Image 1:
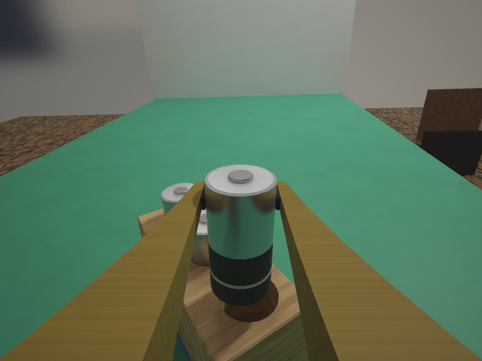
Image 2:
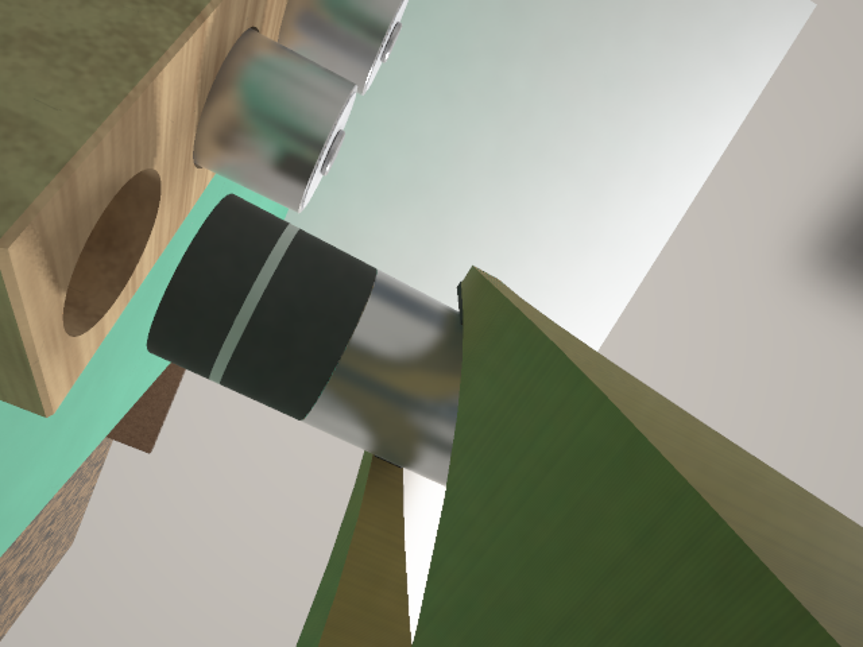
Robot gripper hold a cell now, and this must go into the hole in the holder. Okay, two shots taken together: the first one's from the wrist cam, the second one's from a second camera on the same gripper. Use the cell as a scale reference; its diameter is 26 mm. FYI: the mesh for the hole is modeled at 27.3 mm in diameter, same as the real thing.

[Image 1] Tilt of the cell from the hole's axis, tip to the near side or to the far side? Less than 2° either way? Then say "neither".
neither
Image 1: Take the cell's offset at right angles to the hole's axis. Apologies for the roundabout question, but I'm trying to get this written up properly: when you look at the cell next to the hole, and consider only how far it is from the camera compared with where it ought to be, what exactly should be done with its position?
Move it farther from the camera
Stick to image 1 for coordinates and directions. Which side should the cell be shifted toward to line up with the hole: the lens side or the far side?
the far side
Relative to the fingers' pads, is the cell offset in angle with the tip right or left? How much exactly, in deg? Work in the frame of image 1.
0°
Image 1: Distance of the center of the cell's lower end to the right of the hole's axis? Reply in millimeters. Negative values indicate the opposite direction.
-3.4
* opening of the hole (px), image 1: (248,295)
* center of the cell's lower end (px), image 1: (240,281)
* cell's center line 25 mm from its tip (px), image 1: (240,234)
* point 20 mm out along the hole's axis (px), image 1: (247,261)
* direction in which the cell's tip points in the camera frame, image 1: [0.00, 0.91, 0.42]
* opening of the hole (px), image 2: (116,253)
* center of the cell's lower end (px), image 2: (190,271)
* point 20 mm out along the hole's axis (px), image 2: (244,309)
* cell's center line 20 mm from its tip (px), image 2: (314,332)
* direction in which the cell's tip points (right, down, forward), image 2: [-0.87, -0.45, -0.21]
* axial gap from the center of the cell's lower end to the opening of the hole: 11.1 mm
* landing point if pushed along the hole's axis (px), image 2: (115,238)
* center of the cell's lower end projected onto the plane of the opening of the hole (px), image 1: (241,299)
